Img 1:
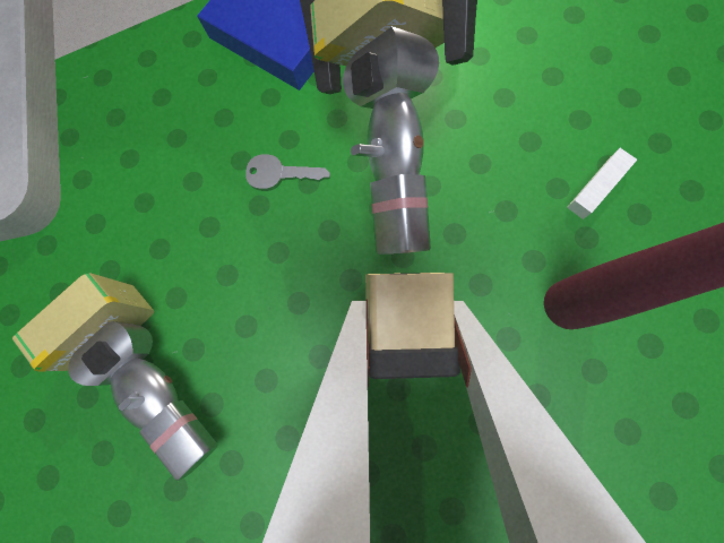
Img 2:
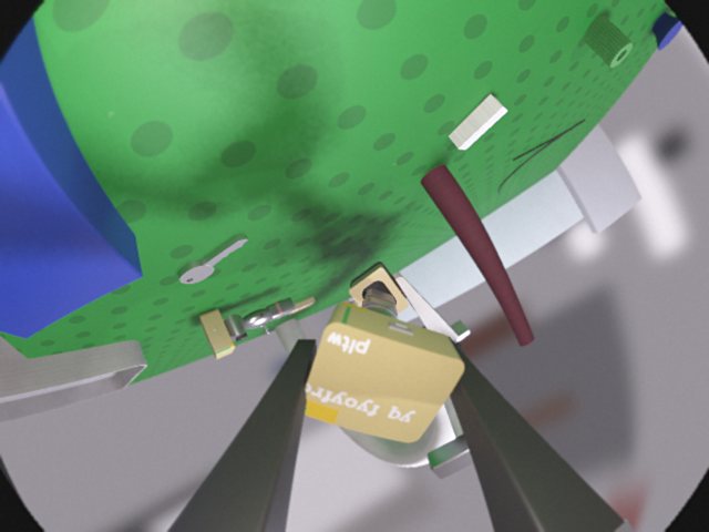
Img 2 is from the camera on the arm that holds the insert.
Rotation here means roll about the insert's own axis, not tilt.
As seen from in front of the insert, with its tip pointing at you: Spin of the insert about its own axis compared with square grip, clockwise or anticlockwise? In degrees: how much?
Anticlockwise, 19°
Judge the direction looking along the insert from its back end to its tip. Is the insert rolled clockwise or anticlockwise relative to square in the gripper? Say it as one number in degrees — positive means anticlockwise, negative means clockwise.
-19
